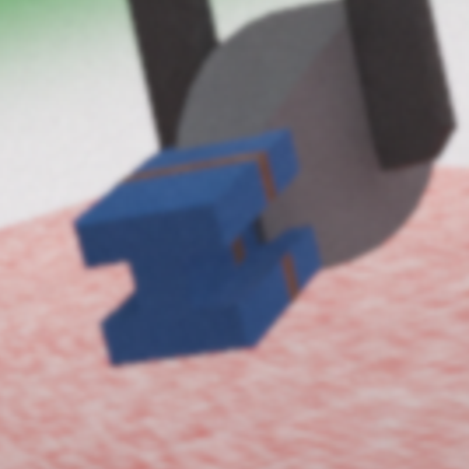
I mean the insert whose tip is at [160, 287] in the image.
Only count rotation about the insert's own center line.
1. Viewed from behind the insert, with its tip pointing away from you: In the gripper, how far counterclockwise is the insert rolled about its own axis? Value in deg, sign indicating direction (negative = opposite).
5
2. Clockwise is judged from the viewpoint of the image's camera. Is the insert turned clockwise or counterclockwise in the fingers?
Clockwise
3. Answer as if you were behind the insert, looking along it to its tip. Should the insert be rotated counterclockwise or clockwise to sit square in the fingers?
Clockwise
